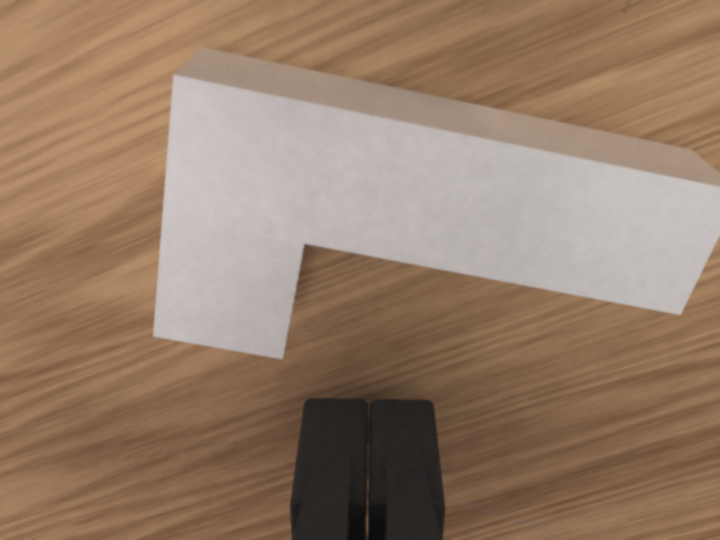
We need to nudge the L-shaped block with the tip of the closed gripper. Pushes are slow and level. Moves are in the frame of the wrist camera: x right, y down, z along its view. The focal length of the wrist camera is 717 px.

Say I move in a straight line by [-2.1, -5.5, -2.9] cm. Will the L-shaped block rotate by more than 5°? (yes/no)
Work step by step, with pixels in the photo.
The push goes from [368, 436] to [213, 70].
In the photo, it goes mostly up.
The center of mass is at [395, 199]. Projected to the push's height, it's at [395, 193].
The push's line passes left of the center of mass.
Pushing up, left of the center of mass, turns it clockwise.
Answer: yes
